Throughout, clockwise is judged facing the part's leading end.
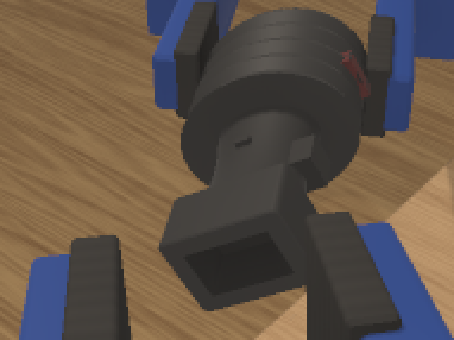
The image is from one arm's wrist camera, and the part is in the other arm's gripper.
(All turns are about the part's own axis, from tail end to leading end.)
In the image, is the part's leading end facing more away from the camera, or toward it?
Toward
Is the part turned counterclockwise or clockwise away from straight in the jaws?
Counterclockwise
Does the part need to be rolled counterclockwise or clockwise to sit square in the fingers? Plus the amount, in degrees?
Clockwise, 29 degrees
